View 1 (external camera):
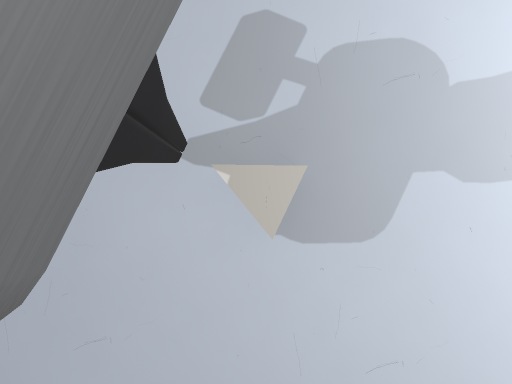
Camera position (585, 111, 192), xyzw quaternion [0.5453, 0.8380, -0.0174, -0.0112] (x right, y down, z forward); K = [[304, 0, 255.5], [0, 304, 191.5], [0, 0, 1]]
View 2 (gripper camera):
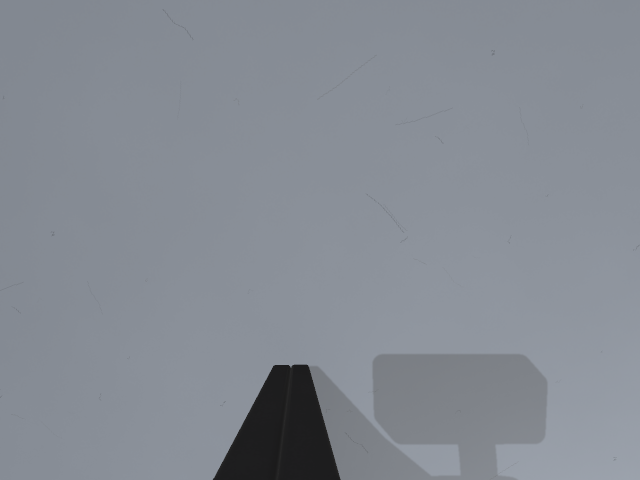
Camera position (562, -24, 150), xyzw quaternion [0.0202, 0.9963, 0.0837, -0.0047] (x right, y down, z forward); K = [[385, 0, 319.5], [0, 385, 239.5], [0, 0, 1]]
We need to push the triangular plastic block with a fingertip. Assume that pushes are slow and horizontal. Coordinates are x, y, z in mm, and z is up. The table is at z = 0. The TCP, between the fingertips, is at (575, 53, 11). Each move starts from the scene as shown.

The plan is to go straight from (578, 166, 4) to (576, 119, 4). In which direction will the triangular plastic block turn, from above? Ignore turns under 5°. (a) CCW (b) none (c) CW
b

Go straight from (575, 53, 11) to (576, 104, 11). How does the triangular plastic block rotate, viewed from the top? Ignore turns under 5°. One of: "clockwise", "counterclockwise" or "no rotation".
no rotation

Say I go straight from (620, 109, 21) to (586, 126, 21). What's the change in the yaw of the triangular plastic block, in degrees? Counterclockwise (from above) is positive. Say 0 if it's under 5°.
35

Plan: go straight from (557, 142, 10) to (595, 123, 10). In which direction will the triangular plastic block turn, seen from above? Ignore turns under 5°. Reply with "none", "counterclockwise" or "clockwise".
clockwise

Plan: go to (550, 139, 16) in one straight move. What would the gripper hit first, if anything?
The triangular plastic block

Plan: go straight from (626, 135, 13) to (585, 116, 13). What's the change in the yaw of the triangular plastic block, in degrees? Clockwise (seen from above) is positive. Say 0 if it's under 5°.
-25
